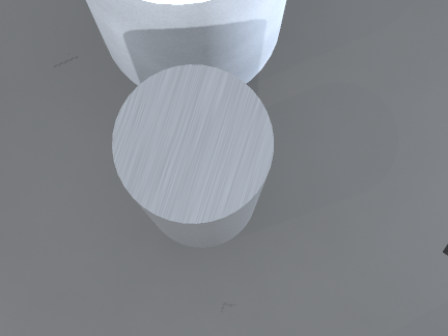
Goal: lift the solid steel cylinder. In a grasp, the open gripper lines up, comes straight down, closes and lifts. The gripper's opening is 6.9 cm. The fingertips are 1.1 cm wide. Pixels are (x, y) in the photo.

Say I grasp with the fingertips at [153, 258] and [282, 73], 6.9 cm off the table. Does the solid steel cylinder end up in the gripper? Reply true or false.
true
